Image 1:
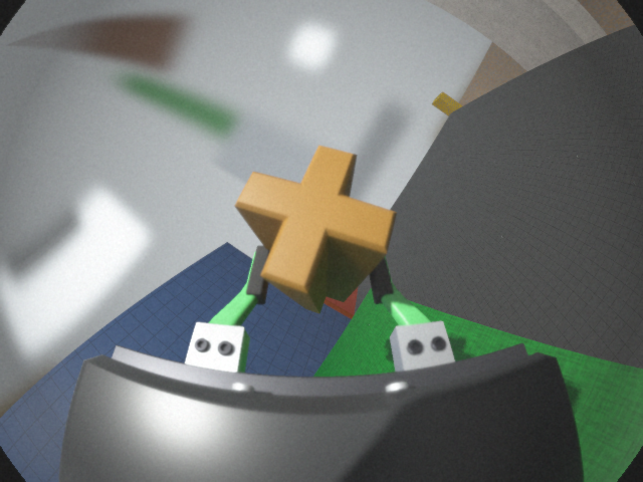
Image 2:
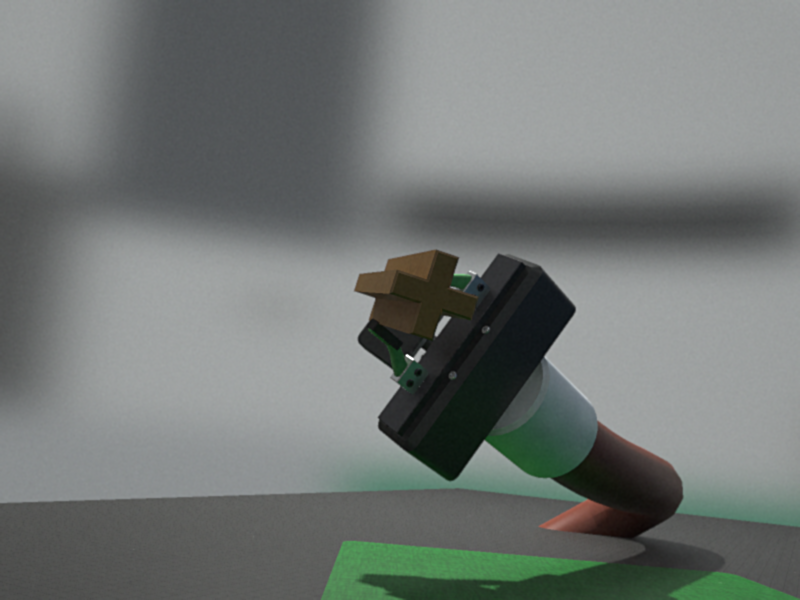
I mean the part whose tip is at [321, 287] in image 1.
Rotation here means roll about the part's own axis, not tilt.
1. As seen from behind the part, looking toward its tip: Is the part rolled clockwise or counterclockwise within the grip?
Clockwise
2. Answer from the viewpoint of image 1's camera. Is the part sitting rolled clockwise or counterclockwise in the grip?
Clockwise
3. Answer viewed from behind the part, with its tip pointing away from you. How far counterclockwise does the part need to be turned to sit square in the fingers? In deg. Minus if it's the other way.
19.5
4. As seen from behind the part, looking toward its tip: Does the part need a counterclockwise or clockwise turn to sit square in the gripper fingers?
Counterclockwise
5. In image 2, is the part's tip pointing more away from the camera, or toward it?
Toward
